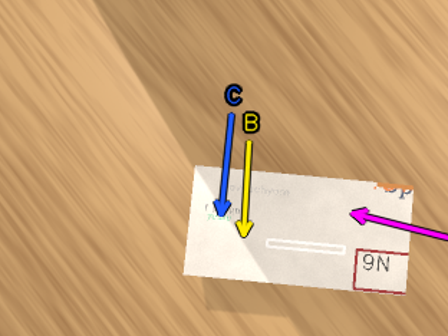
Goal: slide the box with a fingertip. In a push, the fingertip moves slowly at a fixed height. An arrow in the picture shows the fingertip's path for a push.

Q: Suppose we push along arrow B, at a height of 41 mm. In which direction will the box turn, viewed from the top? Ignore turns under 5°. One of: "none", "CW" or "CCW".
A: CCW
